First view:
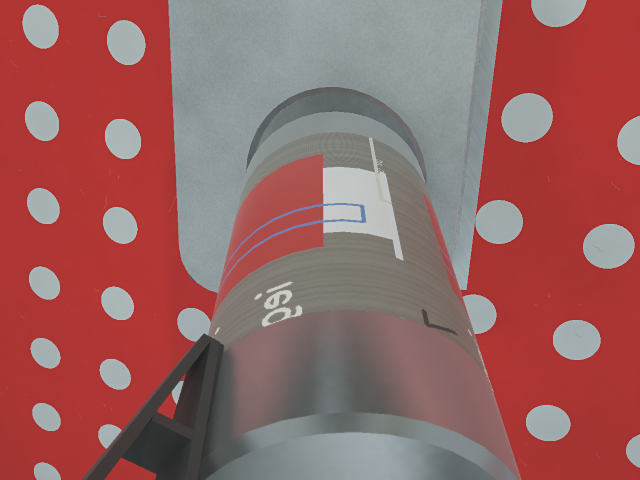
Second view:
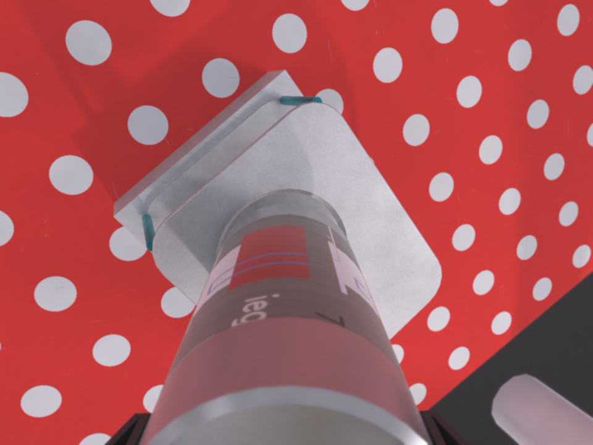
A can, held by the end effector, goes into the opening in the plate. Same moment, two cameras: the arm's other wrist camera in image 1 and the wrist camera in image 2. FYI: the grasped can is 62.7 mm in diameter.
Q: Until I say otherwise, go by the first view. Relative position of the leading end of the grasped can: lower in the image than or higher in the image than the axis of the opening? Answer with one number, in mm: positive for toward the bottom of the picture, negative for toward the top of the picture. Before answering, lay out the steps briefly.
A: Leading end at (333, 195), opening at (333, 181)
Gap along the axis ≈ 12.3 mm
Pushed straight in, it lands at (341, 187)
Its miss has a component of 4.7 px toward the bottom of the picture
Scale that way ≈ 2.65 px/mm
Offset = 4.7 / 2.65 = 1.8 mm
=> +1.8

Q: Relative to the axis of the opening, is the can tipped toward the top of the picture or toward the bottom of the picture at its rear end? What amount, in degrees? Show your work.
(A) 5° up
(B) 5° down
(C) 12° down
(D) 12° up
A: Leading end at (333, 195)
50 mm back along its center line: (336, 277)
If it were straight, that would be at (290, 241)
The difference has a component of 35.1 px toward the bottom of the picture
At about 3.35 px/mm, that's 35.1 / 3.35 = 10.5 mm
Its rear end leans asin(10.5 / 50) = 12° that way, so its leading end points toward the top of the picture
=> C

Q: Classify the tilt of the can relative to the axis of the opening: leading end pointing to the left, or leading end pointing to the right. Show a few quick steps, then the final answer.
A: Leading end at (333, 195)
50 mm back along its center line: (336, 277)
If it were straight, that would be at (290, 241)
The difference has a component of 44.2 px to the right
At about 3.47 px/mm, that's 44.2 / 3.47 = 12.7 mm
Its rear end leans asin(12.7 / 50) = 15° that way, so its leading end points to the left
=> Left

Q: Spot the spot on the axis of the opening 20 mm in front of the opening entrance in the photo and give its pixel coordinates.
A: (318, 195)

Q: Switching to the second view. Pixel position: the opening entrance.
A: (285, 257)

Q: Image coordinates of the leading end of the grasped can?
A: (286, 268)

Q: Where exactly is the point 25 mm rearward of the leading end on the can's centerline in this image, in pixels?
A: (286, 291)

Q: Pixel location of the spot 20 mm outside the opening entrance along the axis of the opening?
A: (299, 272)

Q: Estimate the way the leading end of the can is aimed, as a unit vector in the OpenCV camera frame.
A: [-0.02, -0.28, 0.96]

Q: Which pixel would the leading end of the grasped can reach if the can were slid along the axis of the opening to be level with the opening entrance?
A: (277, 259)

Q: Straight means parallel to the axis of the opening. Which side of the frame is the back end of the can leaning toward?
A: Left
